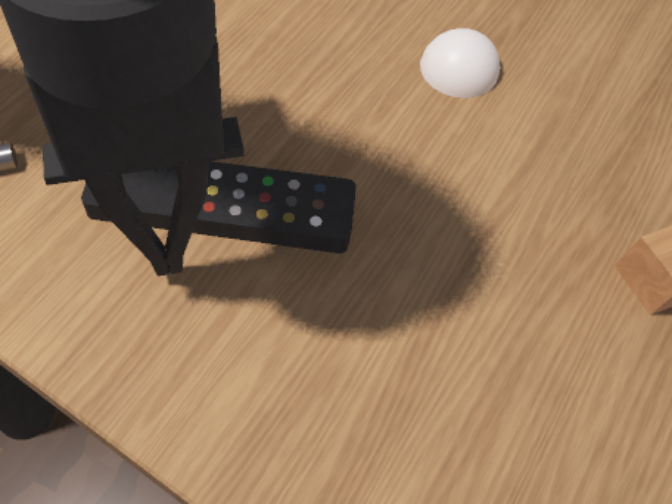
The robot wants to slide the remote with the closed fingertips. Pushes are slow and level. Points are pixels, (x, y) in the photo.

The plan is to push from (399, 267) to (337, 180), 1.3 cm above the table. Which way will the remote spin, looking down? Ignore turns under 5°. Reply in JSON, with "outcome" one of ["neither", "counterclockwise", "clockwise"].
{"outcome": "counterclockwise"}
